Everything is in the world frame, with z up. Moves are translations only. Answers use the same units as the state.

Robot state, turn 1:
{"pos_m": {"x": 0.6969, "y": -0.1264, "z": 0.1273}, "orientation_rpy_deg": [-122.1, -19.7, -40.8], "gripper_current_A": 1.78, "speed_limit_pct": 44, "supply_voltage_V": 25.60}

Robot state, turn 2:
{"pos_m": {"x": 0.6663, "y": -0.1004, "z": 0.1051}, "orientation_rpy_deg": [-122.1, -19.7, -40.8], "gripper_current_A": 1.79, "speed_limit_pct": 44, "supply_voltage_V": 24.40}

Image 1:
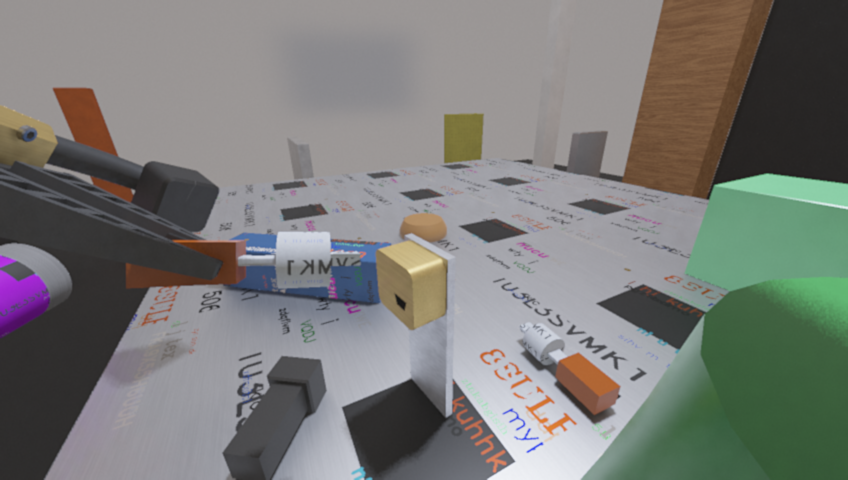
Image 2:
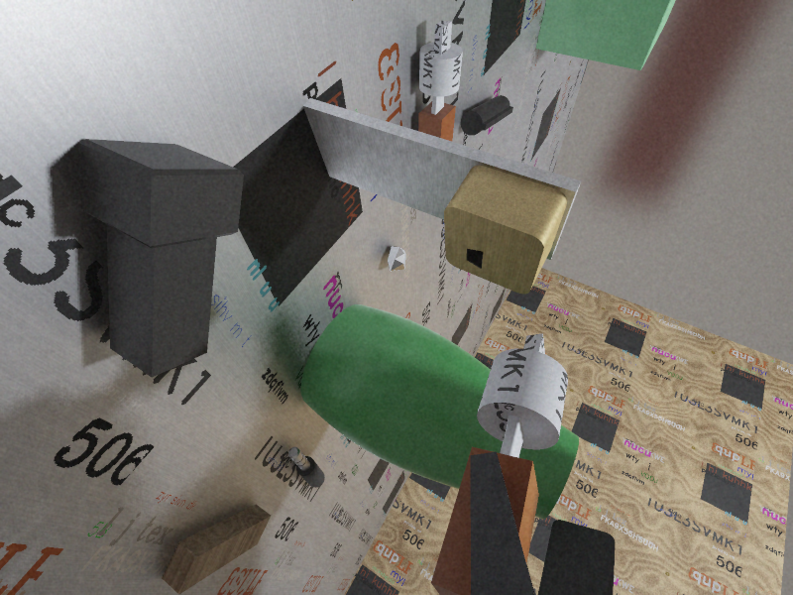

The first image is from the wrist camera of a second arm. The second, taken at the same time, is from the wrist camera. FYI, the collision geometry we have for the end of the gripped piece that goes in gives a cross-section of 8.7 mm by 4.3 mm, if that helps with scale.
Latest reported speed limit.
44%
